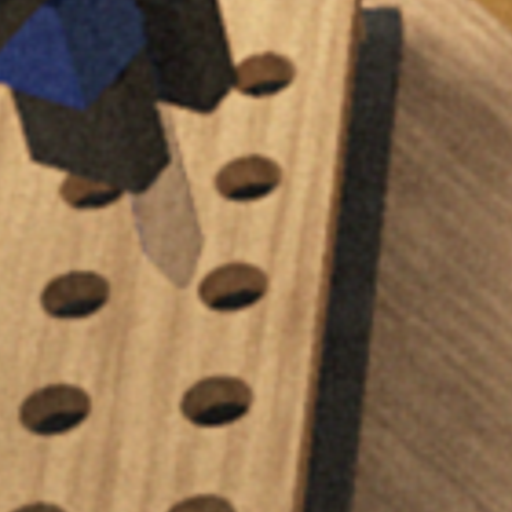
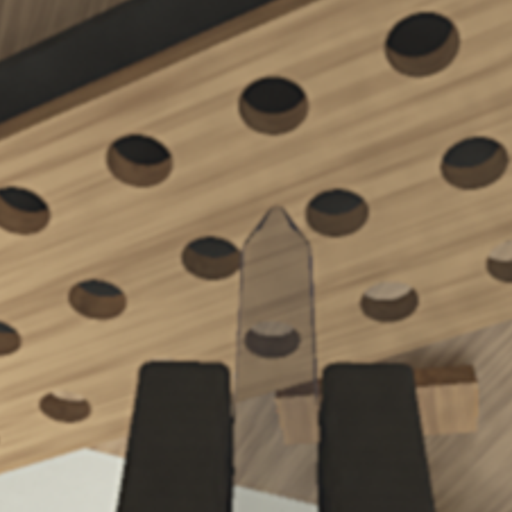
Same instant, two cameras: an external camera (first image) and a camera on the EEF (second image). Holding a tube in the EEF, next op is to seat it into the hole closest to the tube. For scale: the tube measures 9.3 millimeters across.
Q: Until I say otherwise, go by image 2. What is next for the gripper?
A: It's lined up and straight, so slide it straight in.

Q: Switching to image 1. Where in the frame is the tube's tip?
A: (183, 284)

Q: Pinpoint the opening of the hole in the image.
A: (216, 401)

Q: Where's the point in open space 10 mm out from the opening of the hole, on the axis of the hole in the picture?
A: (205, 357)

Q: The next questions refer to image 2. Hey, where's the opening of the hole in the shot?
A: (273, 106)

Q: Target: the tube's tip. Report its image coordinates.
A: (276, 211)

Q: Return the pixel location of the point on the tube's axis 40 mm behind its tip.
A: (275, 467)

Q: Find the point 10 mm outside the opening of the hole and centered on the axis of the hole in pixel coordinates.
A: (272, 141)

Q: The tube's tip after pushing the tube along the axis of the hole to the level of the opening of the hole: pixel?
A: (277, 105)

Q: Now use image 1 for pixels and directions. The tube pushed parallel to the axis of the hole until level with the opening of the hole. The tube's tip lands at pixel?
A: (215, 404)

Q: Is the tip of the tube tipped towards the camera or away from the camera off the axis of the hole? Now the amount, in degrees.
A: 0 degrees
